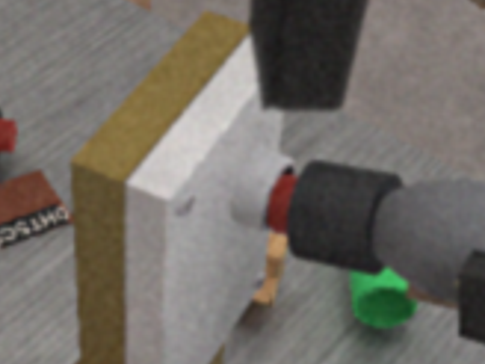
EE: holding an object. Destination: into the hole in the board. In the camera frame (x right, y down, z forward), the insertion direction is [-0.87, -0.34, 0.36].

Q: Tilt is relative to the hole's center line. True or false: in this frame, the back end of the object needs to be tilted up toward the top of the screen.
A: False

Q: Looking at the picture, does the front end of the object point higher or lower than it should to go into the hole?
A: lower

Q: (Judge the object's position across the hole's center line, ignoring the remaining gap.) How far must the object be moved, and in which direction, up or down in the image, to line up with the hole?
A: 1.3 mm up

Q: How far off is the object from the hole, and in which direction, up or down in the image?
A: 1.3 mm down

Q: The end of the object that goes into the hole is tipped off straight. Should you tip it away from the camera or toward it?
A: toward

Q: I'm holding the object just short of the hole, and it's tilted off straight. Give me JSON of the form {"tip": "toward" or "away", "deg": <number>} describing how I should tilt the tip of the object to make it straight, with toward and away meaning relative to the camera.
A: {"tip": "toward", "deg": 10}

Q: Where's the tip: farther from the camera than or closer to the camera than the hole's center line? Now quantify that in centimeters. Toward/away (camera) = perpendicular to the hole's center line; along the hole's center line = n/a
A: Can't tell exactly from this view: somewhere between 0.60 cm closer and 0.60 cm farther. I'd look again from closer, or from another side.
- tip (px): [279, 203]
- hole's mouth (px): [279, 196]
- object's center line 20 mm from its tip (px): [369, 221]
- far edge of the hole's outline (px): [286, 199]
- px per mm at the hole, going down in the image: 4.7
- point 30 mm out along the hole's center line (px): [413, 248]
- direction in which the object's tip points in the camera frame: [-0.84, -0.17, 0.52]
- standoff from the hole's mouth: 0.15 cm
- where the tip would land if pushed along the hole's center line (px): [273, 200]
